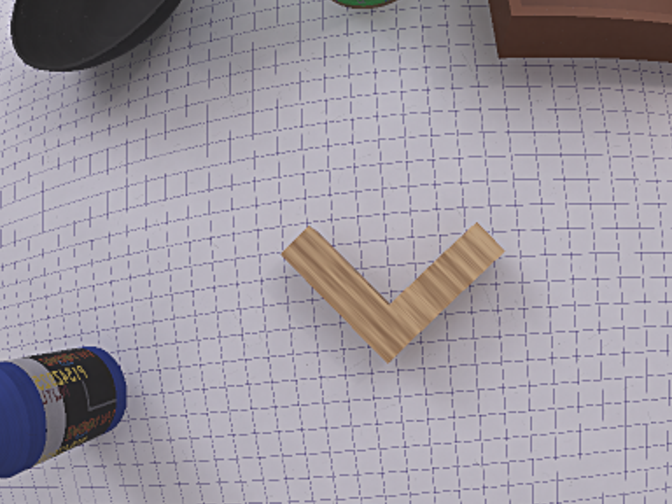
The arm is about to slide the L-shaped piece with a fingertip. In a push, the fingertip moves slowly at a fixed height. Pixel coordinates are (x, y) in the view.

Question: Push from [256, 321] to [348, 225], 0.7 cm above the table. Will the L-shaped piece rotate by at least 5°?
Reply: Yes
